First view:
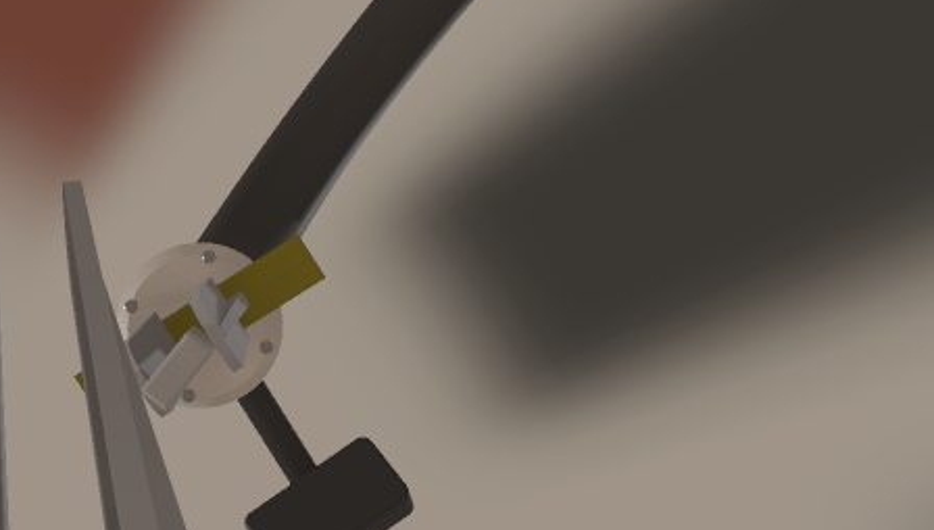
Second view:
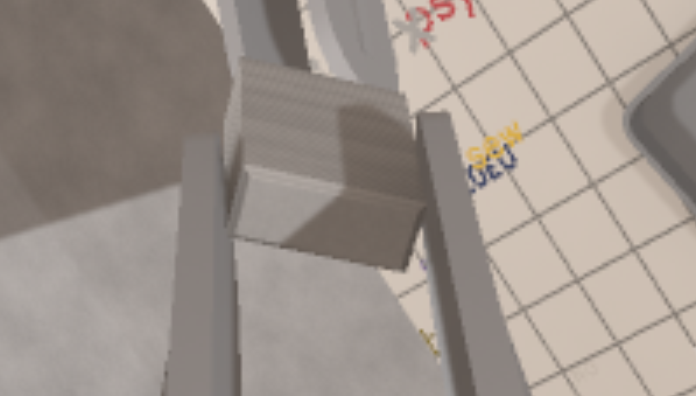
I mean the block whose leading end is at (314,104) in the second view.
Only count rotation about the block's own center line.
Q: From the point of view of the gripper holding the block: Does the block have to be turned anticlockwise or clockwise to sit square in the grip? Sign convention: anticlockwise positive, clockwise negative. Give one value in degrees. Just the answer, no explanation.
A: 19
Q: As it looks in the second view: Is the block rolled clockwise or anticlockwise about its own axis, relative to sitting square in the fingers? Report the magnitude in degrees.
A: Clockwise, 19 degrees
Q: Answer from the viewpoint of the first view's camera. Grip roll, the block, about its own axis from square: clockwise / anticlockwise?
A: Anticlockwise
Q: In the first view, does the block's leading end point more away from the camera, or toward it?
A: Toward
